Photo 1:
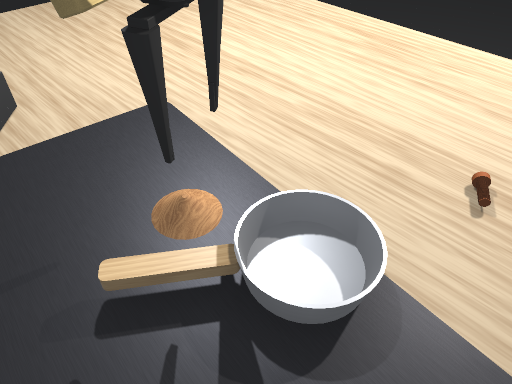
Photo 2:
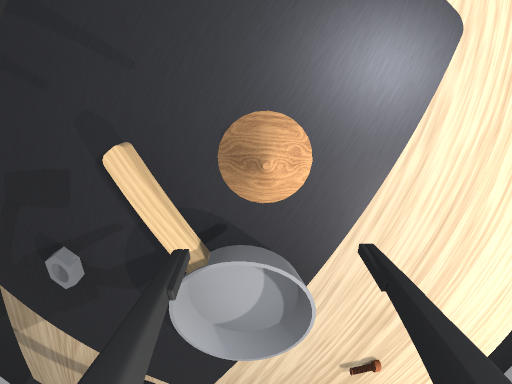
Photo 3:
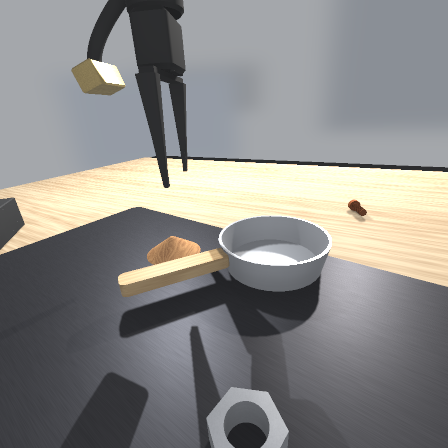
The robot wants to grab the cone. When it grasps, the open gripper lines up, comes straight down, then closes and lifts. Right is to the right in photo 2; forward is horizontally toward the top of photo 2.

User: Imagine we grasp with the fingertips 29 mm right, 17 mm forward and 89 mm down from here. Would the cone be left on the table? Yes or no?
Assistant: Yes
